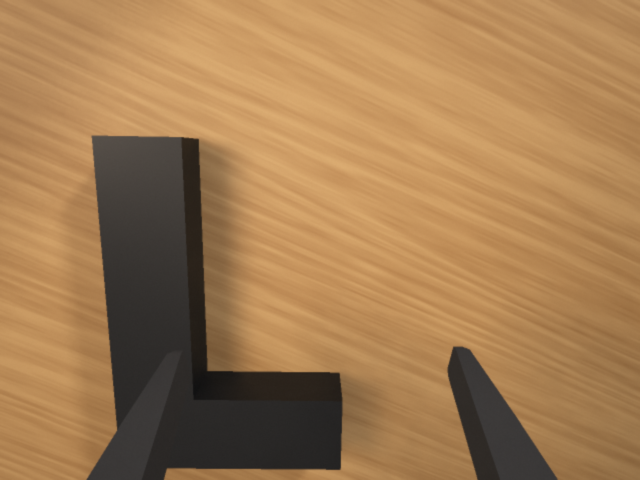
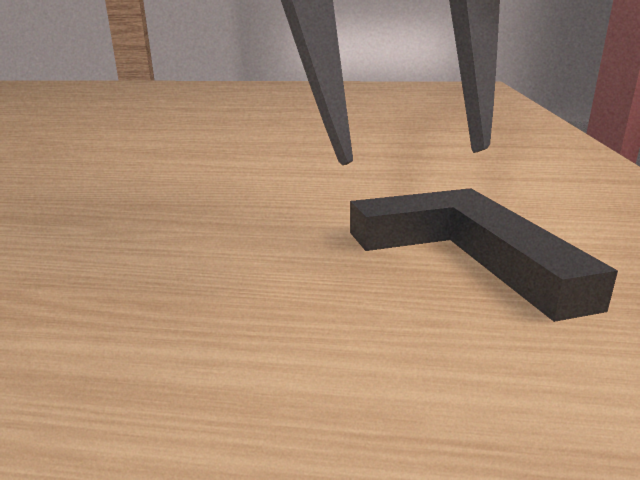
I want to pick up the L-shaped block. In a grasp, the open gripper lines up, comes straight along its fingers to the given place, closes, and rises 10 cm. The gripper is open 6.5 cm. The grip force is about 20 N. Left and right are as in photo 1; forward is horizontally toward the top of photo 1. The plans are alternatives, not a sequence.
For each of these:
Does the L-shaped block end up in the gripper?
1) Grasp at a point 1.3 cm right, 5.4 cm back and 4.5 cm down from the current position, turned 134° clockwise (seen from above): No.
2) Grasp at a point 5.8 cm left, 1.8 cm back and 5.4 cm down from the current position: Yes.
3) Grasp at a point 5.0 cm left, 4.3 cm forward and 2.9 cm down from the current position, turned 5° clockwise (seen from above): No.
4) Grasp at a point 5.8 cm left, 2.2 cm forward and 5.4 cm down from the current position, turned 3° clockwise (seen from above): Yes.
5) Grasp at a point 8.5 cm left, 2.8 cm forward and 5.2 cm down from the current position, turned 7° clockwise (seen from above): No.
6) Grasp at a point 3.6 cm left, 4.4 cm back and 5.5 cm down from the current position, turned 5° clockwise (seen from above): No.
